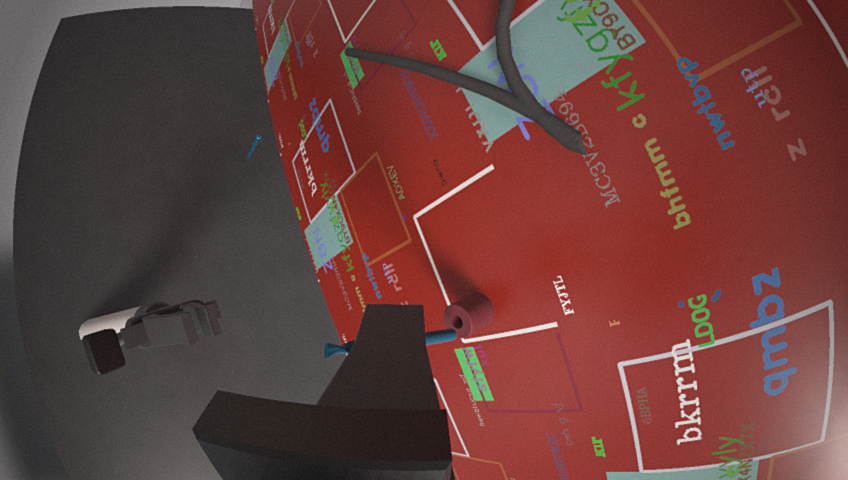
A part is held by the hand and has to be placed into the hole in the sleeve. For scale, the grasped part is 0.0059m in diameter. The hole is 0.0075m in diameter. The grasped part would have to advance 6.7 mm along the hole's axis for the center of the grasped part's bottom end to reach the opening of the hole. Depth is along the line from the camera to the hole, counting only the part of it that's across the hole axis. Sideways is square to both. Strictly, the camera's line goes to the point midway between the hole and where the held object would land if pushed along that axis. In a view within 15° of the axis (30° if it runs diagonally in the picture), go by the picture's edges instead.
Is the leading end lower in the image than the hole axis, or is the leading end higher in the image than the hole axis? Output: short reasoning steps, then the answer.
Leading end at (452, 334), hole at (456, 321)
Gap along the axis ≈ 6.7 mm
Pushed straight in, it lands at (461, 328)
Its miss has a component of 8.2 px toward the bottom of the picture
Scale that way ≈ 2.0 px/mm
Offset = 8.2 / 2.0 = 4.1 mm
So: Lower
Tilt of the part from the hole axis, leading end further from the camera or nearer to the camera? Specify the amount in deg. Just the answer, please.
13 degrees further
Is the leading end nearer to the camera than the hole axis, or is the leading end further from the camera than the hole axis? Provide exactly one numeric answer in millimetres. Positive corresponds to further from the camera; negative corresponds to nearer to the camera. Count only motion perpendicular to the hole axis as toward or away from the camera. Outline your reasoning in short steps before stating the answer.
Leading end at (452, 334), hole at (456, 321)
Gap along the axis ≈ 6.7 mm
Pushed straight in, it lands at (461, 328)
Its miss has a component of 0.2 px nearer to the camera
Scale that way ≈ 1.37 px/mm
Offset = 0.2 / 1.37 = 0.1 mm
So: -0.1
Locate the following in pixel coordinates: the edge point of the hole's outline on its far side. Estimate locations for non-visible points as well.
(452, 324)
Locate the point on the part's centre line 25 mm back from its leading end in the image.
(416, 340)
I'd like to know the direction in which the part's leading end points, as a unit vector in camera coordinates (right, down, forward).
[0.67, 0.12, 0.73]
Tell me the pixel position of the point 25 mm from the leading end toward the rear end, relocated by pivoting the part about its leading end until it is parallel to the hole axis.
(414, 356)
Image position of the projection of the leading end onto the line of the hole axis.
(448, 327)
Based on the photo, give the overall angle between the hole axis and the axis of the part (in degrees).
19
